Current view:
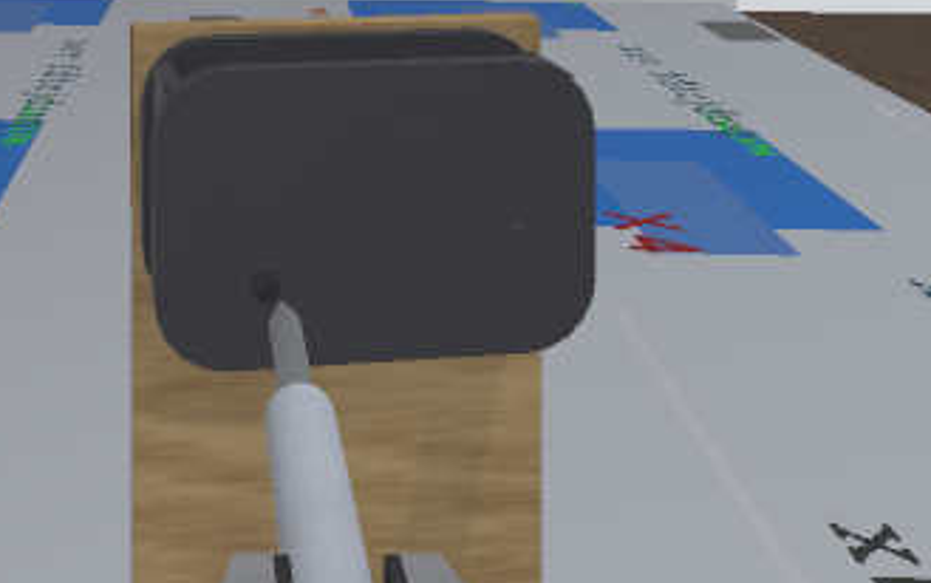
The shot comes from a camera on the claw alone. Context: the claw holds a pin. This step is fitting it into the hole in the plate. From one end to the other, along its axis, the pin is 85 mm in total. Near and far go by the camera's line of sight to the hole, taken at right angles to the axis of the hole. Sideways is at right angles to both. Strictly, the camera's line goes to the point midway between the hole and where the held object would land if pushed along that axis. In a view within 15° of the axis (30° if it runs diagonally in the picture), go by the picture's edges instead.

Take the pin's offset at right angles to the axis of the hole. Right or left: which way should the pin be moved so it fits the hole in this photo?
left
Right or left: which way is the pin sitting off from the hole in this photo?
right
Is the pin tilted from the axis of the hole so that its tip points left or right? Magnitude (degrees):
Right, 7°
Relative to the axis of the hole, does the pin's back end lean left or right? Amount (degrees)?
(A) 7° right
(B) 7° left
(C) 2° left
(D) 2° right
B
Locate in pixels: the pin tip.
[281, 303]
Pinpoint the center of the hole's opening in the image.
[265, 286]
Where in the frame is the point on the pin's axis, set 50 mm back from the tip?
[314, 505]
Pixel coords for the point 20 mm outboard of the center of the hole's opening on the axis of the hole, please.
[291, 347]
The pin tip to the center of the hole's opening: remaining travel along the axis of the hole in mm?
7 mm
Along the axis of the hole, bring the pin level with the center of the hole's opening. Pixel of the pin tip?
[273, 284]
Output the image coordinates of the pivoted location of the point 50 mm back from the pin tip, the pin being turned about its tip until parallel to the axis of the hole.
[368, 499]
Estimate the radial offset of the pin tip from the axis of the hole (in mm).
1 mm
